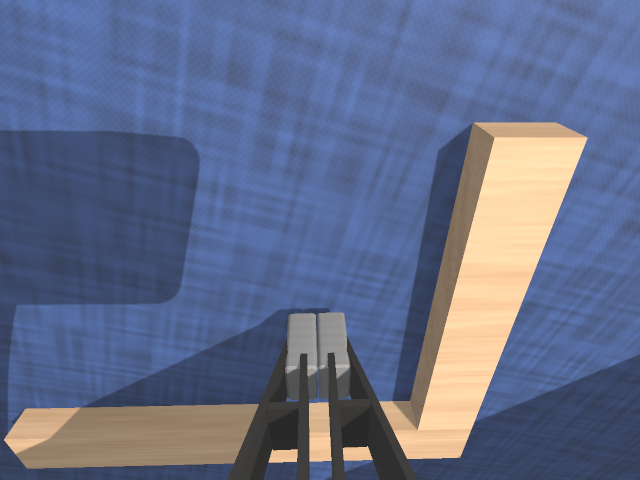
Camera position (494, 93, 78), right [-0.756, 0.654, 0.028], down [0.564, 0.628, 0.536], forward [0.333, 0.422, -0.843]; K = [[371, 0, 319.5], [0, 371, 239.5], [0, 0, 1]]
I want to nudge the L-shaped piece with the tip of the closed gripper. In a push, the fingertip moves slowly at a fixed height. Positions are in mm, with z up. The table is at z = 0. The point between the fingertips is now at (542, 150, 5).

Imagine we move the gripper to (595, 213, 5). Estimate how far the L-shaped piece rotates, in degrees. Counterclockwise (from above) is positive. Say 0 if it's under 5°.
0
